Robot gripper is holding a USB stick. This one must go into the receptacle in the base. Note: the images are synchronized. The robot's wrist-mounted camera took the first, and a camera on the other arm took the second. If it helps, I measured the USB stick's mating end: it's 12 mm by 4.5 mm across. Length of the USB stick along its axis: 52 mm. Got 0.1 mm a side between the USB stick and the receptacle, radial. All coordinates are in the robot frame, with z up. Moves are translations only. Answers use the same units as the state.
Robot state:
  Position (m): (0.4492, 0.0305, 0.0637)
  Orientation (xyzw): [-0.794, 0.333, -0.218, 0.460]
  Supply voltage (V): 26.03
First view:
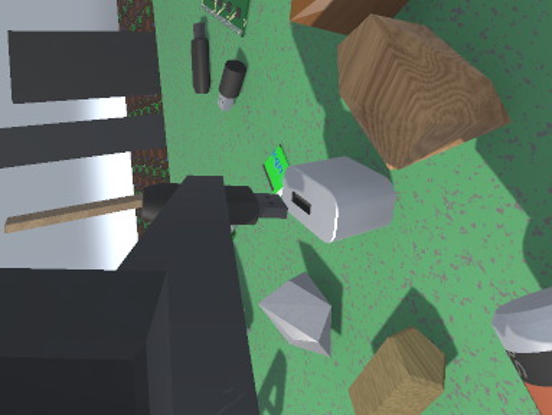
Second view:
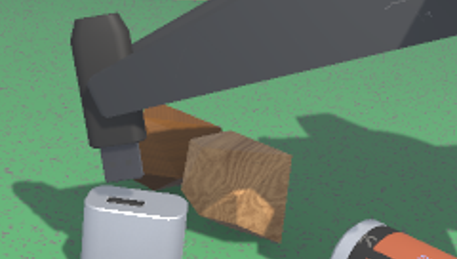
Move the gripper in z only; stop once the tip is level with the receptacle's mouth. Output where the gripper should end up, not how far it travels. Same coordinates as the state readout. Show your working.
Now at (0.4492, 0.0305, 0.0637)
Move by (0.0000, 0.0000, -0.0080)
x: 0.4492 + 0.0000 = 0.4492
y: 0.0305 + 0.0000 = 0.0305
z: 0.0637 - 0.0080 = 0.0557
Final answer: (0.4492, 0.0305, 0.0557)
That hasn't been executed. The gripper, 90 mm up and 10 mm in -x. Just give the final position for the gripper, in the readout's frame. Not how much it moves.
(0.4392, 0.0305, 0.1537)
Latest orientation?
[-0.794, 0.333, -0.218, 0.460]
